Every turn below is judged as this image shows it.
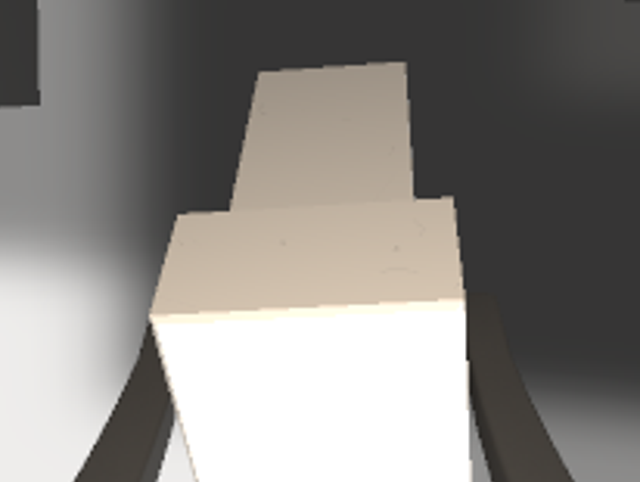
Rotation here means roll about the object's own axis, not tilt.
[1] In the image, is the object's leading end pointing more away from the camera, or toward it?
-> away
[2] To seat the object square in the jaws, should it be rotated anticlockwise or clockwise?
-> clockwise
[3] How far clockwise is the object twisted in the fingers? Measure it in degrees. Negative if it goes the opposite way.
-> -6
